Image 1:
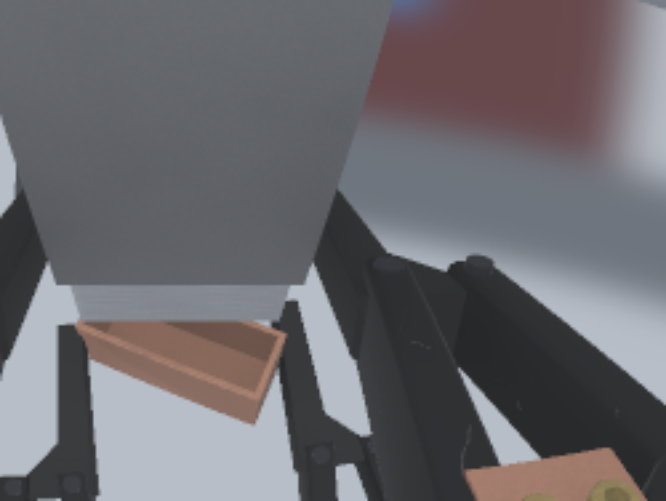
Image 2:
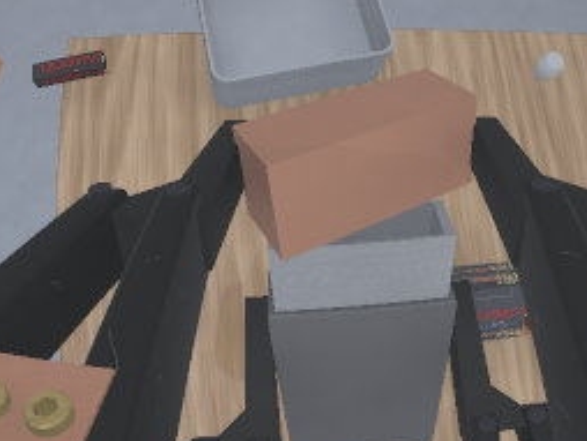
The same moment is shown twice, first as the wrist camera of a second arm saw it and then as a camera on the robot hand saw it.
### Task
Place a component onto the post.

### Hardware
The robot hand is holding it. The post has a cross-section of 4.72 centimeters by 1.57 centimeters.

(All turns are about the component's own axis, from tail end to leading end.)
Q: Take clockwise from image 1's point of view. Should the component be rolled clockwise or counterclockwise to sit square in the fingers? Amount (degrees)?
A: 30.5° counterclockwise
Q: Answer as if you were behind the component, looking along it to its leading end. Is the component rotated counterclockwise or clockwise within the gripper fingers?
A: counterclockwise
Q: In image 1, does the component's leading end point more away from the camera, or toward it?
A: toward
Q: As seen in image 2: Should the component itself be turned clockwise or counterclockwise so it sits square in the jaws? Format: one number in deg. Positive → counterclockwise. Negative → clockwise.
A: -30.5
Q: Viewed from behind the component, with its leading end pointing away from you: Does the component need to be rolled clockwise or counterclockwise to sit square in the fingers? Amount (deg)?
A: 30.5° clockwise
